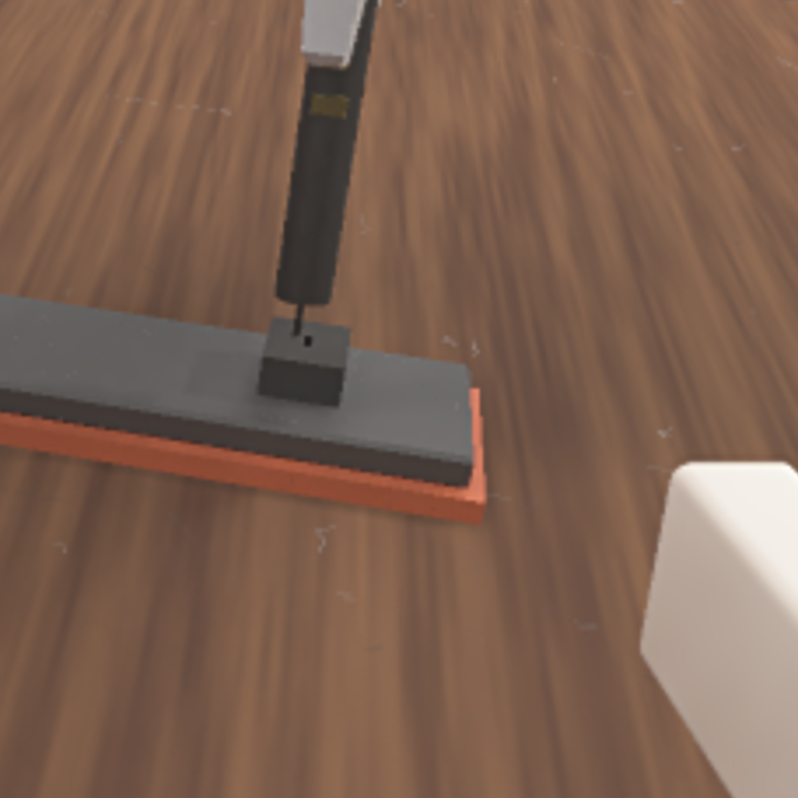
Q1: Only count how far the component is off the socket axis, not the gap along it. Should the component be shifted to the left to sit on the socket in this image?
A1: No
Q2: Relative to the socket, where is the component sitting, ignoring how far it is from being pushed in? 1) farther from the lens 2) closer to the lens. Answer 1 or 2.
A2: 2
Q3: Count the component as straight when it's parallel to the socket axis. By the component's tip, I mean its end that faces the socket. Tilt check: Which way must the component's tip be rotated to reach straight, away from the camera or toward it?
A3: The tip must be rotated 5° away from the camera.
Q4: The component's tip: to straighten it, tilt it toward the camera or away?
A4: Away, by 5°.
